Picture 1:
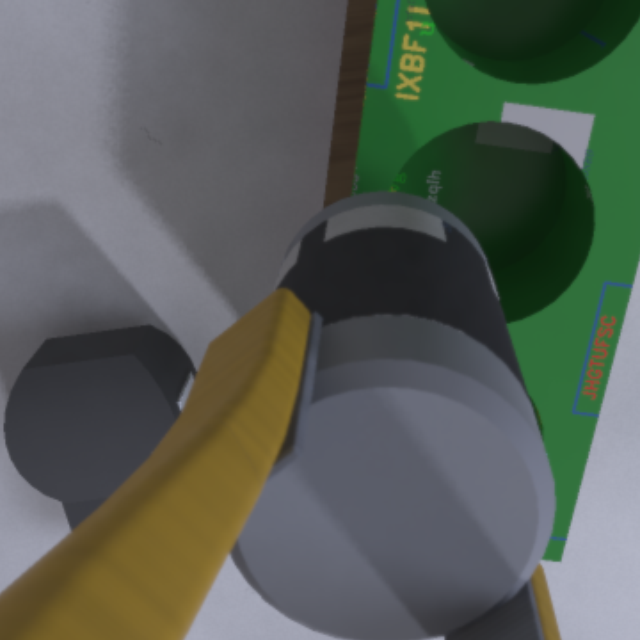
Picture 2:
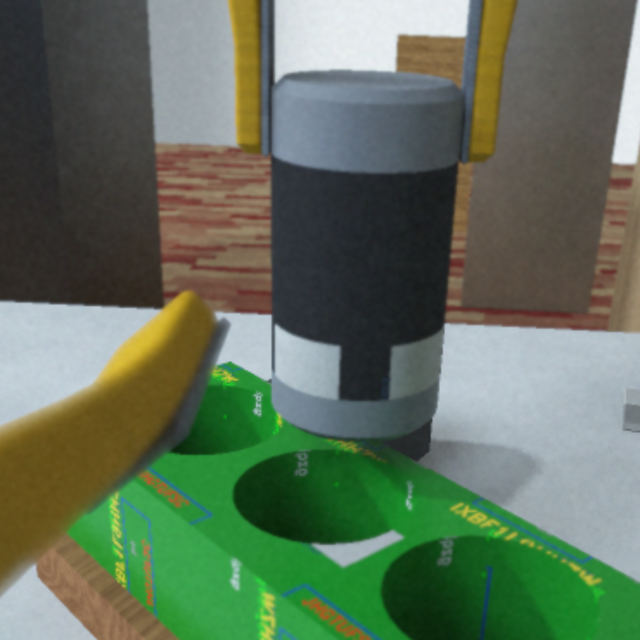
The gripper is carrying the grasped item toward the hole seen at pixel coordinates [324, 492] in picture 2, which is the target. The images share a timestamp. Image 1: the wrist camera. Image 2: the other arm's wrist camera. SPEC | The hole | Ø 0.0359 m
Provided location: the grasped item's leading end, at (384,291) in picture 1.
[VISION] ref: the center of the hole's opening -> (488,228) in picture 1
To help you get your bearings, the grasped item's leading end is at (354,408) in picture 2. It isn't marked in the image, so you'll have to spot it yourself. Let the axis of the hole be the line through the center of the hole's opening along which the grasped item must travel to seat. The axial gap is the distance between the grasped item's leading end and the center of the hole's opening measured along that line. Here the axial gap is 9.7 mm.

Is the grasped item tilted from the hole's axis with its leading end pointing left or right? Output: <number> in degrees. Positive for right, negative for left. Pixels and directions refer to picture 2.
0.0
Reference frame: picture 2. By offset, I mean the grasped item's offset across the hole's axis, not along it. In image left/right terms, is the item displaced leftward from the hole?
No
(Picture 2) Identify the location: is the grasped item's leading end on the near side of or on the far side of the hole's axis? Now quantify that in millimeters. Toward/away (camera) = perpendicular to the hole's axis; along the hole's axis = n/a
18.3 mm to the far side
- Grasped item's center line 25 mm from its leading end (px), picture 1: (384,356)
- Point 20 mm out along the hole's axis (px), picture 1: (501,267)
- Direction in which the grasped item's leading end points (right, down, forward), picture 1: [0.01, -0.40, 0.92]
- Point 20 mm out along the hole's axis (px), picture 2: (327,400)
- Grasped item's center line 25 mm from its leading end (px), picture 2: (359,294)
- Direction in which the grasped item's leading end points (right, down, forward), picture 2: [-0.03, 0.90, 0.44]
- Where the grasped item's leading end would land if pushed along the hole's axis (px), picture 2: (352,449)
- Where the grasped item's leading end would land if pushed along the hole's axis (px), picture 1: (383,271)
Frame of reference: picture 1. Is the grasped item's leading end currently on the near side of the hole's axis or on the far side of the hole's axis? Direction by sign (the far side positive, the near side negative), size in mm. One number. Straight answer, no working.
4.4
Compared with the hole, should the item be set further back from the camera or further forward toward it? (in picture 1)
Further forward
